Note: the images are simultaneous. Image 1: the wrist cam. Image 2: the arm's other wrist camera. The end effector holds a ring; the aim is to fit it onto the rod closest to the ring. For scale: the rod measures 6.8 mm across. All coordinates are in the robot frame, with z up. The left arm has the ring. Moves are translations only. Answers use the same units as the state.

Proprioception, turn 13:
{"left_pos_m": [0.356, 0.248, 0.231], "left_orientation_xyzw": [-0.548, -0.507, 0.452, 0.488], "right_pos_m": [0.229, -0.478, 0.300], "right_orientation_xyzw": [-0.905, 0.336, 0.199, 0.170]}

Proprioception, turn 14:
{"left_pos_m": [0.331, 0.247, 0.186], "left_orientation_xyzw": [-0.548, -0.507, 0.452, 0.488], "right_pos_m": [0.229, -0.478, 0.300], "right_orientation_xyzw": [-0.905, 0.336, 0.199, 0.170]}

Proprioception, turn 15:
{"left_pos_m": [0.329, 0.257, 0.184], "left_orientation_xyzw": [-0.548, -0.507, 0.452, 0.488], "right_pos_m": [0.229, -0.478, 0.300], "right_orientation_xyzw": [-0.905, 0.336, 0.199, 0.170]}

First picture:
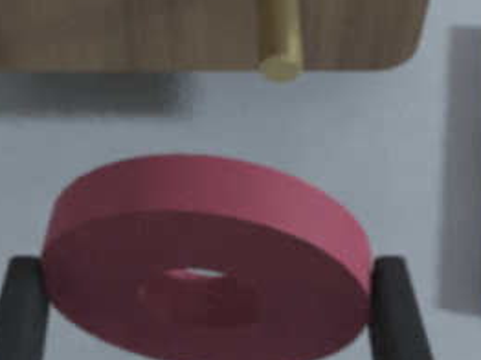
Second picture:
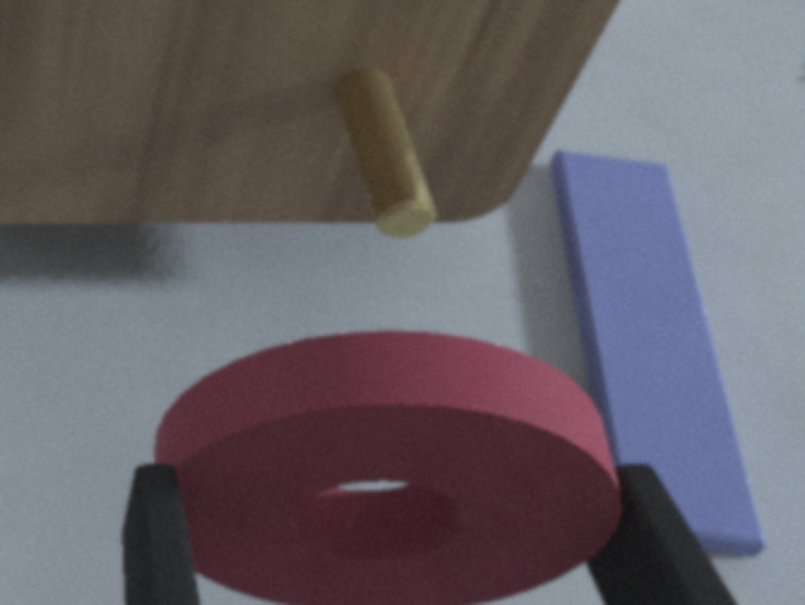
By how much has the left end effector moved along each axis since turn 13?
[-0.027, 0.009, -0.047]

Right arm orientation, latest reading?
[-0.905, 0.336, 0.199, 0.170]
